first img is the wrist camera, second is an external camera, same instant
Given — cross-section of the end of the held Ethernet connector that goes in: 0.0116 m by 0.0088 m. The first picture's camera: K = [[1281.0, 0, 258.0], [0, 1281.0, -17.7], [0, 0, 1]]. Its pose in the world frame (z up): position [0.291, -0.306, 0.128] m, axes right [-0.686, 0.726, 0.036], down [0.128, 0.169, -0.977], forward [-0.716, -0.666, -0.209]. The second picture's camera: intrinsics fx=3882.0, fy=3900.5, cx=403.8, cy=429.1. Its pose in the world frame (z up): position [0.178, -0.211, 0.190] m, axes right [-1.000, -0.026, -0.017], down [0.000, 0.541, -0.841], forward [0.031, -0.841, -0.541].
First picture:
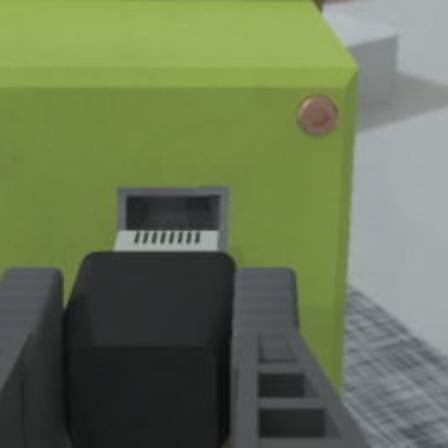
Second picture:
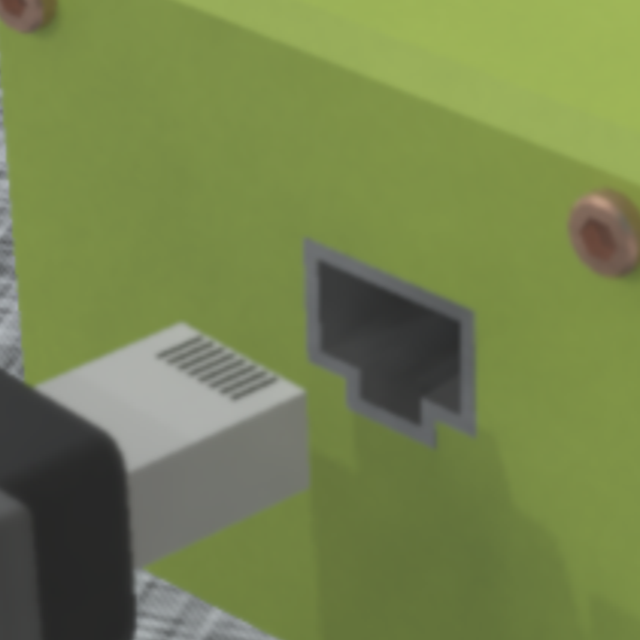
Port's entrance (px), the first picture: (172, 220)
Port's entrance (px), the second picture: (389, 336)
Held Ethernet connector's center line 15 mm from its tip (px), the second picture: (50, 493)
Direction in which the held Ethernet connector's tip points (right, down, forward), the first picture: [0.00, -0.19, 0.98]
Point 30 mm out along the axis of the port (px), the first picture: (188, 334)
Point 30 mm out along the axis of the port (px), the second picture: (42, 546)
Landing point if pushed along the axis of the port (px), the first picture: (164, 218)
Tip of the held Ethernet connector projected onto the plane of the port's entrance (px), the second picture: (376, 325)

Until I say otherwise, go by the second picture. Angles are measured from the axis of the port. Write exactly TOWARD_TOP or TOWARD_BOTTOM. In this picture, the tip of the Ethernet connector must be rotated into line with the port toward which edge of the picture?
TOWARD_TOP

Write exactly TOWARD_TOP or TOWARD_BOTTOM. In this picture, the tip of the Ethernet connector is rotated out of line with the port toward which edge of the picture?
TOWARD_BOTTOM
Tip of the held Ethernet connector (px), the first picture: (169, 256)
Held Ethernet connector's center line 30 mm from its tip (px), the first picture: (147, 383)
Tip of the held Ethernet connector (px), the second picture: (248, 403)

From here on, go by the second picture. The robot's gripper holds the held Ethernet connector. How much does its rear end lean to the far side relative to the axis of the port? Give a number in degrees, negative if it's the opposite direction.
4

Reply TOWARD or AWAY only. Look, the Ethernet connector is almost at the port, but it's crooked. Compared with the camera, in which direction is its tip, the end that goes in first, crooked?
TOWARD
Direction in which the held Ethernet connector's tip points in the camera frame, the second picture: [0.74, -0.35, 0.57]

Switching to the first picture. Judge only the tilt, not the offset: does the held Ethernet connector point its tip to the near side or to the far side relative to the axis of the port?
Far side

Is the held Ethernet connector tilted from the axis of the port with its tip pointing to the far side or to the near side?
Far side

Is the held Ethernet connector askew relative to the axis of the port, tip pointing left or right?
Right
